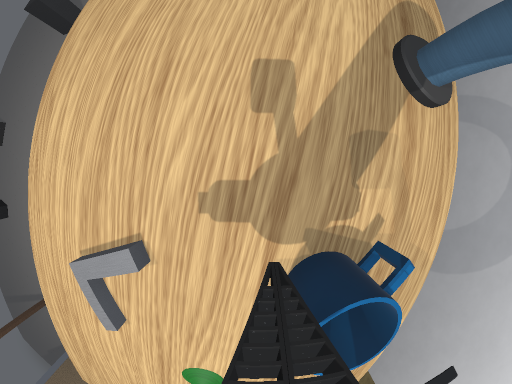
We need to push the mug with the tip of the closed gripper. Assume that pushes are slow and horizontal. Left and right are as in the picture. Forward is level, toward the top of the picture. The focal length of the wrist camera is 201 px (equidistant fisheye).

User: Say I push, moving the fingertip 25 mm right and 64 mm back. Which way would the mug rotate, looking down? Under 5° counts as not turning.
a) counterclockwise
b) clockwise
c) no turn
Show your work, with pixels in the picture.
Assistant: The push goes from (273, 268) to (305, 343).
In the picture, it goes mostly down.
The center of mass is at (338, 302). Projected to the push's height, it's at (353, 327).
The push's line passes left of the center of mass.
Pushing down, left of the center of mass, turns it counterclockwise.
Answer: a

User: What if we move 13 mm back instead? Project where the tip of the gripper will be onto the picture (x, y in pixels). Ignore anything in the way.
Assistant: (272, 287)
